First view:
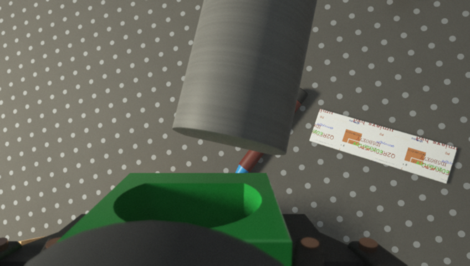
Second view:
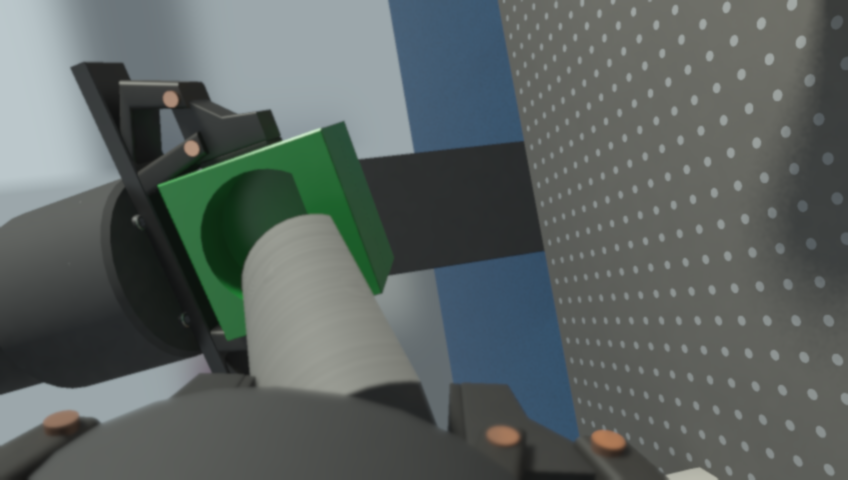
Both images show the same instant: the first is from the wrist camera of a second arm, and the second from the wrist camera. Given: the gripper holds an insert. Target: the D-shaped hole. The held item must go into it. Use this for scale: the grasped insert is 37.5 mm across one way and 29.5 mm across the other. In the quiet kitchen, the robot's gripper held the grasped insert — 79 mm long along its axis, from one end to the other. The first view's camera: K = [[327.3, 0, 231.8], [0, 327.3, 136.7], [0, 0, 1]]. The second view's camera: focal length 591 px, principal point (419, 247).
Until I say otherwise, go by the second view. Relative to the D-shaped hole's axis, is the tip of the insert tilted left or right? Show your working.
Tip at (313, 279)
50 mm back along its center line: (349, 379)
If it were straight, that would be at (256, 360)
The difference has a component of 87.3 px right
At about 5.02 px/mm, that's 87.3 / 5.02 = 17.4 mm
Its rear end leans asin(17.4 / 50) = 20° that way, so its tip points left
Answer: Left
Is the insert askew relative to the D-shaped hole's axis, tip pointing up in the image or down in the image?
Up
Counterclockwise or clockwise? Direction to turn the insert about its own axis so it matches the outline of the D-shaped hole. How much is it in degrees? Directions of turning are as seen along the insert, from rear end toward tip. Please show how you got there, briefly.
Across its tip, its midline runs from (262, 300) to (362, 258)
Matched to the D-shaped hole, that would run from (262, 300) to (362, 258)
So it's rolled about 0°
Answer: 0°
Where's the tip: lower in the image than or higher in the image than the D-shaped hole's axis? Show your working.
Tip at (313, 279), D-shaped hole at (271, 240)
Gap along the axis ≈ 14.3 mm
Pushed straight in, it lands at (323, 264)
Its miss has a component of 22.9 px down in the image
Scale that way ≈ 3.24 px/mm
Offset = 22.9 / 3.24 = 7.1 mm
Answer: Lower
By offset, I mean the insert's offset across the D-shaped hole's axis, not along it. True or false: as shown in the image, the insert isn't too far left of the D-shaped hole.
True
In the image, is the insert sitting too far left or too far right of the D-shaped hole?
Right
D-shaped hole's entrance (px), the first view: (189, 197)
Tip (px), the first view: (229, 142)
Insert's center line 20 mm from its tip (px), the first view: (242, 84)
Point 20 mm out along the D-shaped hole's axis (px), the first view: (187, 131)
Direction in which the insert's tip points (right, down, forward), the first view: [-0.22, 0.97, -0.12]
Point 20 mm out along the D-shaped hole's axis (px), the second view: (249, 259)
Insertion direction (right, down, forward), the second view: [0.05, -0.26, 0.96]
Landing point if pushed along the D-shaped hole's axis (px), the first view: (229, 184)
